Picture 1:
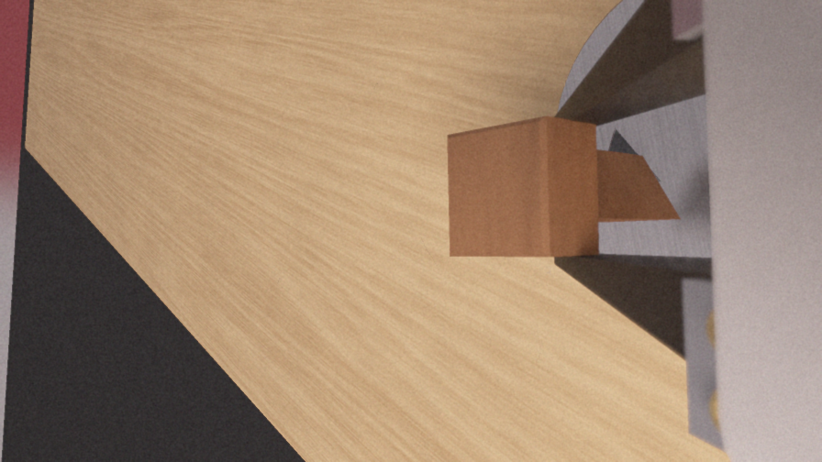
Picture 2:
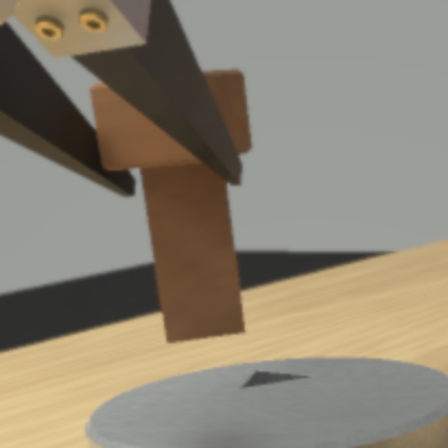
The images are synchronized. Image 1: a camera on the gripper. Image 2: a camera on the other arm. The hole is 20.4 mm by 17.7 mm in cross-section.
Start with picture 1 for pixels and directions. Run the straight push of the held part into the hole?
No. Roll the held part 9.8 degrees anticlockwise, as seen from its tail end. Shift the held part 7.3 mm toward the top of the picture and 16.3 mm away from the viewer. Then slide it straight in.
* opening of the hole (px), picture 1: (622, 169)
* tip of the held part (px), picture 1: (643, 199)
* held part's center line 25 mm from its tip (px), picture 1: (586, 196)
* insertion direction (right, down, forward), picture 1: [0.77, 0.00, 0.64]
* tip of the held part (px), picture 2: (204, 333)
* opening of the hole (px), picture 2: (270, 377)
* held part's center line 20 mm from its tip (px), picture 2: (192, 249)
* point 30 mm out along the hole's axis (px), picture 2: (258, 257)
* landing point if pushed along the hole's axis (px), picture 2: (211, 392)
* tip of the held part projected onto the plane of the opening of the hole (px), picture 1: (673, 200)
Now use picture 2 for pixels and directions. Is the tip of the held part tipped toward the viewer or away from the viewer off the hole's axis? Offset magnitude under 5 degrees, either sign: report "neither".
neither
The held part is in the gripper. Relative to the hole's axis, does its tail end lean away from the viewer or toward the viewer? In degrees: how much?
toward, 1.1 degrees
